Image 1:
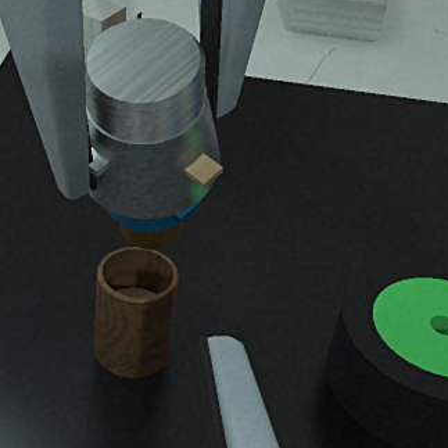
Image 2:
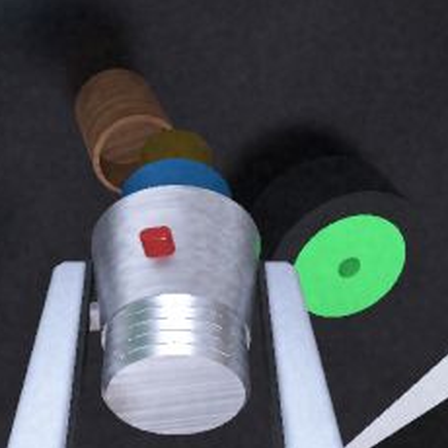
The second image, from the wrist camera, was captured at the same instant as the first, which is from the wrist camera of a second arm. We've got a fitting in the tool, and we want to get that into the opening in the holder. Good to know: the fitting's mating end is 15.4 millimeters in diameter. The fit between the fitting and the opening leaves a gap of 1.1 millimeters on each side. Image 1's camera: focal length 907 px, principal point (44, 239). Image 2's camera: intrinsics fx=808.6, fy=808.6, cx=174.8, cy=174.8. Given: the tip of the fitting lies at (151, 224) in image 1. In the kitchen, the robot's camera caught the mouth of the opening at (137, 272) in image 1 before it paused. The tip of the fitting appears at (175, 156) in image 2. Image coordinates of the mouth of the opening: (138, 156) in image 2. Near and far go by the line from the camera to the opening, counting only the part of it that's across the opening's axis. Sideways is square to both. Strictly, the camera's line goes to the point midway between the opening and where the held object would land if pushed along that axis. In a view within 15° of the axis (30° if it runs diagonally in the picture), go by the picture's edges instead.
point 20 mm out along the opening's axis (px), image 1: (142, 209)
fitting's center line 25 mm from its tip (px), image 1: (148, 163)
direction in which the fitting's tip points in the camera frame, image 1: [0.13, 0.52, 0.84]
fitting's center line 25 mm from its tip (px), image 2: (175, 242)
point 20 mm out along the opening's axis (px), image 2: (158, 202)
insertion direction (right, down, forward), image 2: [-0.25, -0.47, 0.85]
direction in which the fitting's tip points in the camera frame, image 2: [0.00, -0.66, 0.76]
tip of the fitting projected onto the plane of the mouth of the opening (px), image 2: (164, 136)
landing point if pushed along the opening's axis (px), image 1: (148, 254)
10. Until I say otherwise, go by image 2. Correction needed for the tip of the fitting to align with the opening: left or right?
left
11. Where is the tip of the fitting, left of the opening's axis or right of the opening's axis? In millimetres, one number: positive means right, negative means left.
+7
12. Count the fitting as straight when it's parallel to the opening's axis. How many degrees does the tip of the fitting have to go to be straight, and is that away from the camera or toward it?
5.6°, away from the camera
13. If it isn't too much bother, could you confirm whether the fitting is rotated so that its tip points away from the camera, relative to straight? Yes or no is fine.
No
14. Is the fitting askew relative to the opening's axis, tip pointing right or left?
right
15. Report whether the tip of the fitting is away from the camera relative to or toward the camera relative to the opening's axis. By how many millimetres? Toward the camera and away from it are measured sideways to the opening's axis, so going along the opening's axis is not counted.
2 mm toward
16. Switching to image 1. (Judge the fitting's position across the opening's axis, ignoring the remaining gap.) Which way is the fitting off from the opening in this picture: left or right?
right
